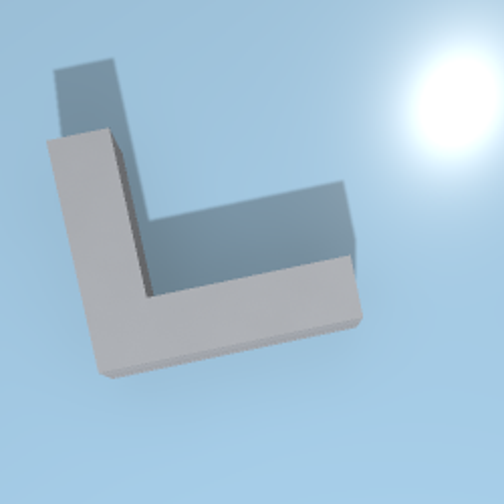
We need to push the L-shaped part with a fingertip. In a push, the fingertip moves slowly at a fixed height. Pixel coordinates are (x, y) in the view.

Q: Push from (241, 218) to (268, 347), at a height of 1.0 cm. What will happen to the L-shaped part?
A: It slides, and turns clockwise by about 30° (seen from above).
